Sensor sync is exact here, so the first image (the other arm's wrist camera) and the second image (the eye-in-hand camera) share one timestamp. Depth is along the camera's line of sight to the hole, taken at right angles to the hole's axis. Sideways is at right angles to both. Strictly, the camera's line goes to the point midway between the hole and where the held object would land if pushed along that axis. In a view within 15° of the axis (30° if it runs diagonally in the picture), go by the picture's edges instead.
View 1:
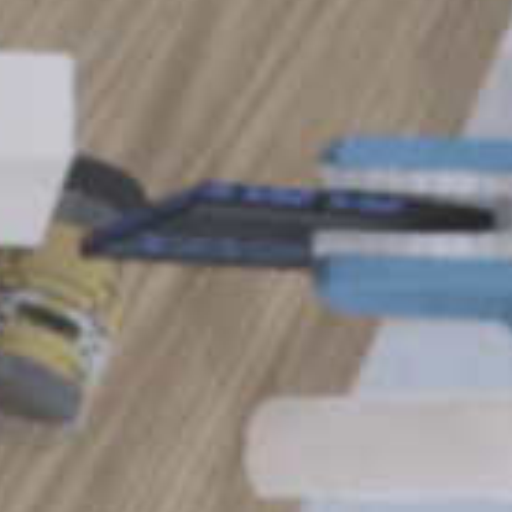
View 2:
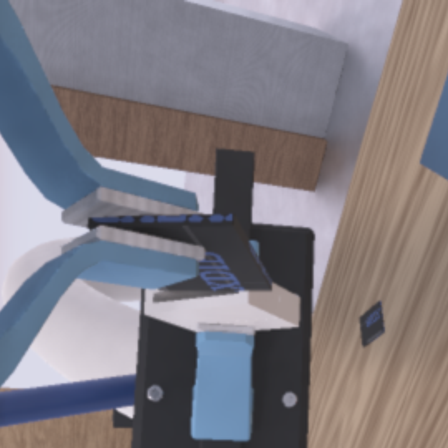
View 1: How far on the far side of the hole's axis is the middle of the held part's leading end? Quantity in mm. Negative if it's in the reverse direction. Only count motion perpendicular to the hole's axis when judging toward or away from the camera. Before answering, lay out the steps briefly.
View 1: leading end at (134, 222), hole at (53, 162)
View 2: leading end at (215, 286), hole at (194, 293)
Let g be the gap along the axis, d the offset away from view 1's camera, and s the offset downward in view 1
s ≈ 4.8 mm
In view 1 it looks 7.4 mm out along the axis: 1.0 g - 0.08 d = 7.4
In view 2 it looks -3.0 mm across the axis (down is positive): -0.61 d + 0.79 s = -3.0
Solving: g = 8.3 mm, d = 11.1 mm
Answer: 11.1
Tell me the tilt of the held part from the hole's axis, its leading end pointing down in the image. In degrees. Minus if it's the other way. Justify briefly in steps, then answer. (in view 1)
Leading end at (134, 222)
10 mm back along its center line: (228, 229)
If it were straight, that would be at (242, 226)
The difference has a component of 4.6 px down in the image
At about 10.98 px/mm, that's 4.6 / 10.98 = 0.4 mm
Its rear end leans asin(0.4 / 10) = 2° that way, so its leading end points up in the image
Answer: -2
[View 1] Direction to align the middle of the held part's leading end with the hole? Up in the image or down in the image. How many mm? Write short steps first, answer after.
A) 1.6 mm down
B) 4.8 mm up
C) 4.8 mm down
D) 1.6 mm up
Leading end at (134, 222), hole at (53, 162)
Gap along the axis ≈ 8.4 mm
Pushed straight in, it lands at (41, 219)
Its miss has a component of 57.2 px down in the image
Scale that way ≈ 11.98 px/mm
Offset = 57.2 / 11.98 = 4.8 mm
Answer: B
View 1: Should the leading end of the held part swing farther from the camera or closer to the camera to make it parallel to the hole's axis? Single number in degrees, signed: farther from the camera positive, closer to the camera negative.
19
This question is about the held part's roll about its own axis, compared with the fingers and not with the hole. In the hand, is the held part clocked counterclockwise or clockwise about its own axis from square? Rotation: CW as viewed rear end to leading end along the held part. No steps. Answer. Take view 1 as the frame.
clockwise
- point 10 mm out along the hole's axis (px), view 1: (174, 167)
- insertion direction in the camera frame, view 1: [-0.99, 0.00, -0.14]
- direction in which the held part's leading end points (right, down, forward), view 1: [-0.89, 0.03, -0.46]
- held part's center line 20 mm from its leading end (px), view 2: (184, 249)
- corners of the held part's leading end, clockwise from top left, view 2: (160, 281), (272, 281), (271, 291), (159, 291)
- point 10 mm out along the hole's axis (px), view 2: (165, 281)
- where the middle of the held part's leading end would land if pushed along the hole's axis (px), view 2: (237, 296)
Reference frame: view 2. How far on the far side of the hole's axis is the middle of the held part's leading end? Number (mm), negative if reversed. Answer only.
-11.7
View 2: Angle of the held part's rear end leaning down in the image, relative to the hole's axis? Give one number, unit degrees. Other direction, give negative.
-10
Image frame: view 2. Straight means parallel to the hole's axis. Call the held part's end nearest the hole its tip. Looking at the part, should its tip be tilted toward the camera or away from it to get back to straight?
toward
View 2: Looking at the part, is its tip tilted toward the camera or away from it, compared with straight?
away
